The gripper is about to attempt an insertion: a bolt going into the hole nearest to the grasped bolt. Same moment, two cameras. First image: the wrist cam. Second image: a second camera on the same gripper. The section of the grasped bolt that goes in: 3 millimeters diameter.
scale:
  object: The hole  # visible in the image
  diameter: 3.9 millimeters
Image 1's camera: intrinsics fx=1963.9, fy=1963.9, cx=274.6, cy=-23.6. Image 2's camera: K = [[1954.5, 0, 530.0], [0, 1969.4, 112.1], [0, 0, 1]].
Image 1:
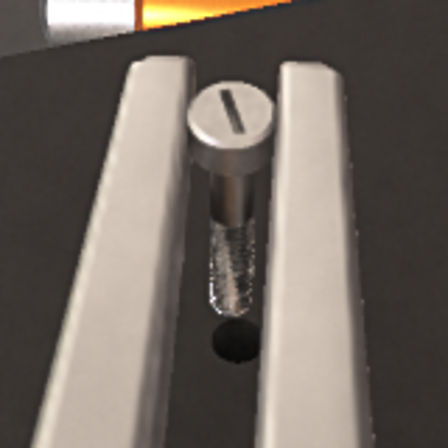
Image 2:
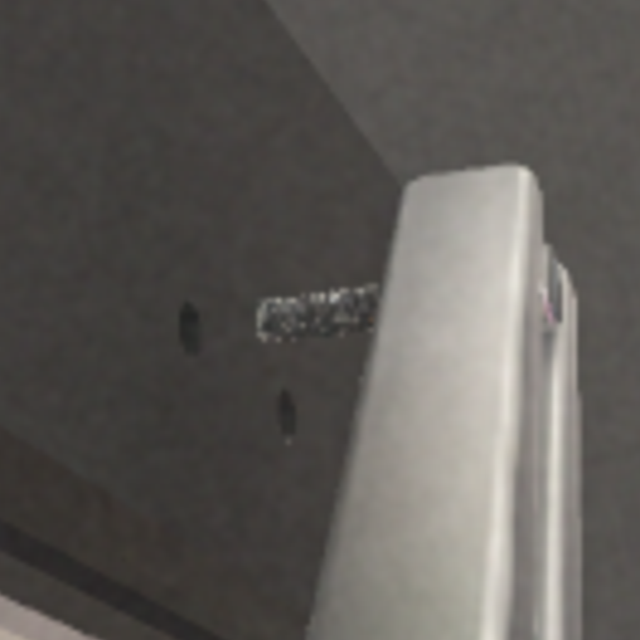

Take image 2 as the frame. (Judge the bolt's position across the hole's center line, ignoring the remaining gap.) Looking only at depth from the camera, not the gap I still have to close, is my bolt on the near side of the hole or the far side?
It's on the near side.
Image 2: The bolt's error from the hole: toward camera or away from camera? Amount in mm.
Toward camera, 0.6 mm.
